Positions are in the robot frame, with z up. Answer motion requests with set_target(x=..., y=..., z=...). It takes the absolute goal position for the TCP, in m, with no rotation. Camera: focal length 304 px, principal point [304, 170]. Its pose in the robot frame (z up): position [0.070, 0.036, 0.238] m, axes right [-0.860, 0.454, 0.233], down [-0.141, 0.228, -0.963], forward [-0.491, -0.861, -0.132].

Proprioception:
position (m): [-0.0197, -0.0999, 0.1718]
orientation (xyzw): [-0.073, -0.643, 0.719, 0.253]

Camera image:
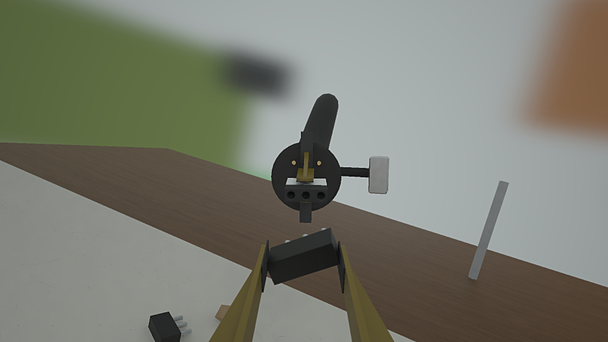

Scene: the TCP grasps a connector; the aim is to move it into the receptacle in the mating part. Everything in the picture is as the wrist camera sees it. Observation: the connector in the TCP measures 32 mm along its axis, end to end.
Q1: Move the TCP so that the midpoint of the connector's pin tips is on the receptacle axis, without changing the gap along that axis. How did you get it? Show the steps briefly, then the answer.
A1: Now at [-0.0197, -0.0999, 0.1718]
Move by [0.0028, -0.0006, 0.0092]
x: -0.0197 + 0.0028 = -0.0169
y: -0.0999 - 0.0006 = -0.1005
z: 0.1718 + 0.0092 = 0.1810
Answer: set_target(x=-0.0169, y=-0.1005, z=0.1810)
